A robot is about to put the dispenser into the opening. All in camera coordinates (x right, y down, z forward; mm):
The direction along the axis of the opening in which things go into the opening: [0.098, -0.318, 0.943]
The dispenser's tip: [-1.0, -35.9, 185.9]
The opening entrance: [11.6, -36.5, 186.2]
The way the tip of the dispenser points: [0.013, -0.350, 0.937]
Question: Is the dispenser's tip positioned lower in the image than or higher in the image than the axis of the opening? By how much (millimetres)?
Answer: 0.4 mm lower
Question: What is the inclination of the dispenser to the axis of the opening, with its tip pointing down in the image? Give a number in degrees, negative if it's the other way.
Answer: -2
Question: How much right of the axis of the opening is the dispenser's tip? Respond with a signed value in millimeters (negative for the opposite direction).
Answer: -12.5
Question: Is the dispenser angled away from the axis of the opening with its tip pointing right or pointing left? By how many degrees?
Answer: 5 degrees left
